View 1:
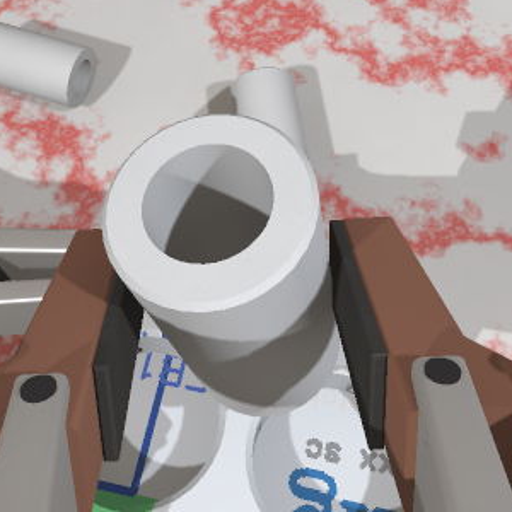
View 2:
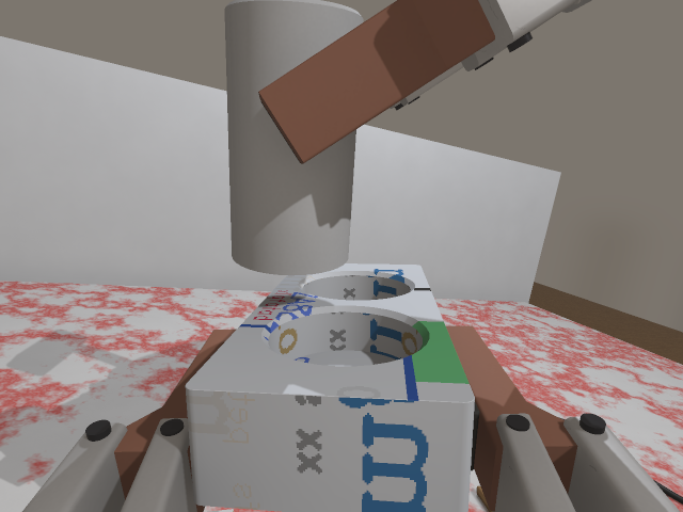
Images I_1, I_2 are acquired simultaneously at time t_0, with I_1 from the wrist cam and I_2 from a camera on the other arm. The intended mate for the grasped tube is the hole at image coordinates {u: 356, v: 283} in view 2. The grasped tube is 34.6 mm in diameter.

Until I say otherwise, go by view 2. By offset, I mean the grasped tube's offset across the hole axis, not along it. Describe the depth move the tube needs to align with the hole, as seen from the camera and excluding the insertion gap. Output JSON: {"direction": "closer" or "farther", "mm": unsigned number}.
{"direction": "farther", "mm": 17.3}
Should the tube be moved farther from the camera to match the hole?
Yes
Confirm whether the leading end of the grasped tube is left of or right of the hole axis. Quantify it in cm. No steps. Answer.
Left, 2.09 cm
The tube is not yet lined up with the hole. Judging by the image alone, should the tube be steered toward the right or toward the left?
Toward the right
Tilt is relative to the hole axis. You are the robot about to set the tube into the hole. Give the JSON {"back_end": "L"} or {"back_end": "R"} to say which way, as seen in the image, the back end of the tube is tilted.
{"back_end": "R"}
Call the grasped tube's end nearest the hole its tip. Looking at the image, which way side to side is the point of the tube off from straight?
Left
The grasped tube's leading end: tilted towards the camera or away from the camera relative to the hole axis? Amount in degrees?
Away, 8°
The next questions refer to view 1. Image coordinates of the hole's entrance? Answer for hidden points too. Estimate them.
(335, 456)
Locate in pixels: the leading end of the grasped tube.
(263, 335)
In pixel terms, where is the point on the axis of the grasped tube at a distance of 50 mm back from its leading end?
(224, 241)
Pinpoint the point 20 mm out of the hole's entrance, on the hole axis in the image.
(344, 432)
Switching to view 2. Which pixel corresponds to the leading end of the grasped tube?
(290, 254)
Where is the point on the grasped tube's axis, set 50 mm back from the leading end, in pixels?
(294, 74)
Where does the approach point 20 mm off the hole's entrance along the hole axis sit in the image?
(356, 226)
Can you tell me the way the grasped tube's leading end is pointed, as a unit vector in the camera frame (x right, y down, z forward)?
[-0.05, 0.94, 0.33]
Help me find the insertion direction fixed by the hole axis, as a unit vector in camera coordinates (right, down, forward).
[0.00, 0.98, 0.19]
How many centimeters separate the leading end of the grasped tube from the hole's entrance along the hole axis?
1.39 cm
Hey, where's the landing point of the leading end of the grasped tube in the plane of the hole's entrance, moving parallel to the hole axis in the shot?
(292, 298)
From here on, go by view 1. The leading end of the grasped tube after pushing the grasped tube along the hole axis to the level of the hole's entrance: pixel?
(263, 356)
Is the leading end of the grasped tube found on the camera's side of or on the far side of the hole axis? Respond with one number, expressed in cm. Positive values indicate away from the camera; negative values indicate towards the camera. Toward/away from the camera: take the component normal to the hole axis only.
+1.80
